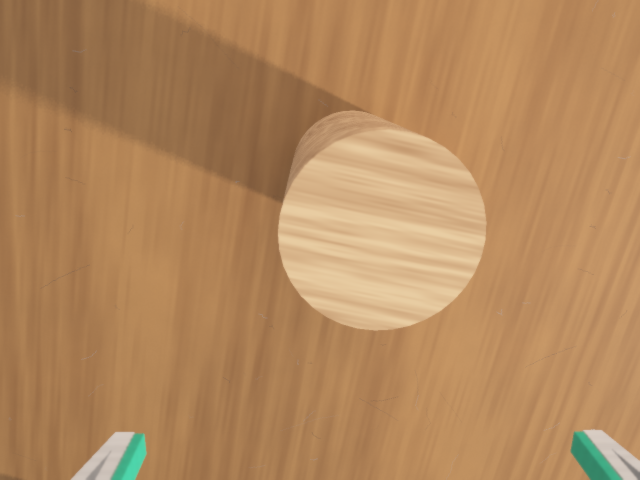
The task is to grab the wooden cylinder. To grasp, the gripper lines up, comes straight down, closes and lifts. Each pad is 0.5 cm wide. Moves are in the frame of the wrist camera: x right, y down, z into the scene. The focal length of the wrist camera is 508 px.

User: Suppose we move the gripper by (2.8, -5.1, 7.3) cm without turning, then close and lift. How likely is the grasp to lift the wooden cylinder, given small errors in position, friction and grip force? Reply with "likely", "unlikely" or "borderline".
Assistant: unlikely
